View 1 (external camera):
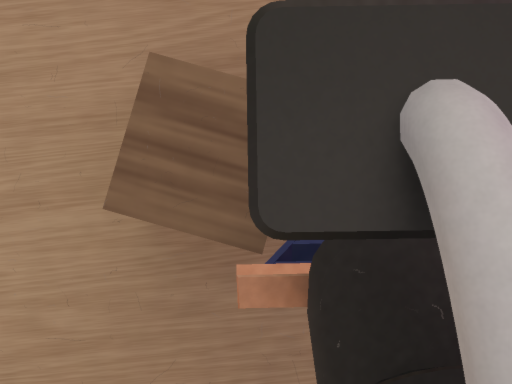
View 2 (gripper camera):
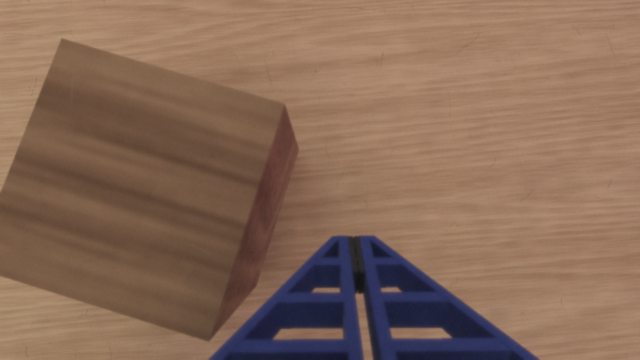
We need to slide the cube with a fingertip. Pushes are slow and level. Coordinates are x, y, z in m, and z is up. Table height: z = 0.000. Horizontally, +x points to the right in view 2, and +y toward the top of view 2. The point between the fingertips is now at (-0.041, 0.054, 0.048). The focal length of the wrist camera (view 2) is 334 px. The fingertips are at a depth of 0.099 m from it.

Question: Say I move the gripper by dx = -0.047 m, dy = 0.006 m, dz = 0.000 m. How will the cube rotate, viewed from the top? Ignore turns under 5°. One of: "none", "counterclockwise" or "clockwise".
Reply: clockwise

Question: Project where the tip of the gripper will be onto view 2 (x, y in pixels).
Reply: (195, 225)

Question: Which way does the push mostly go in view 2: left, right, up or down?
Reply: left

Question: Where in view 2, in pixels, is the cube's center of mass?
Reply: (181, 191)

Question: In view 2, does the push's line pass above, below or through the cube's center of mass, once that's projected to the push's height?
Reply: Below it
